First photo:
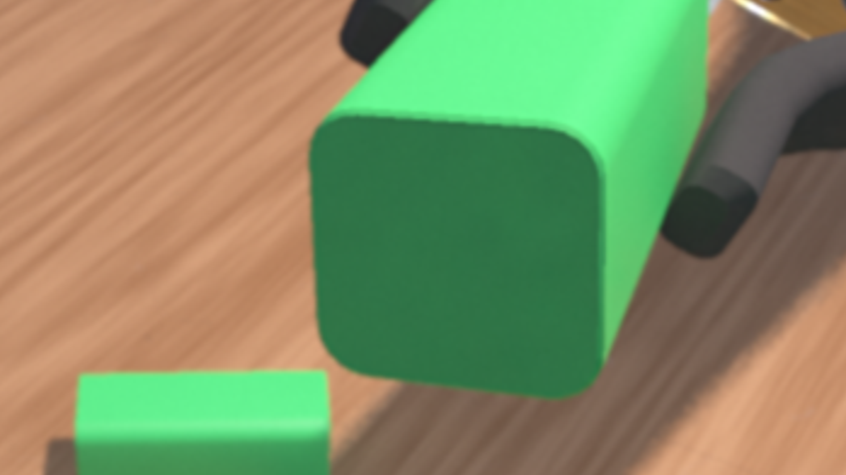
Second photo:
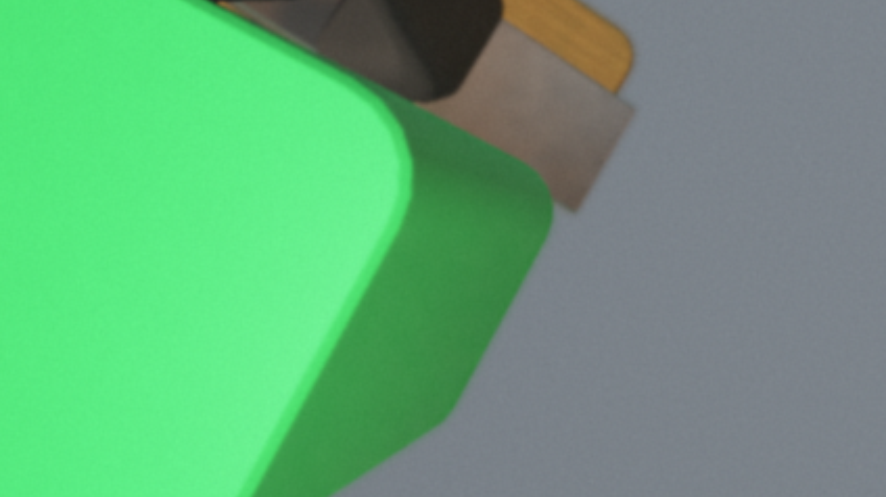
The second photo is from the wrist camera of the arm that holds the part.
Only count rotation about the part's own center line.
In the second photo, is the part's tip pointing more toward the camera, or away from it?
Away
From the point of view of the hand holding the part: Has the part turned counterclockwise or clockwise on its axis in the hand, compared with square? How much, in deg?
Clockwise, 28°
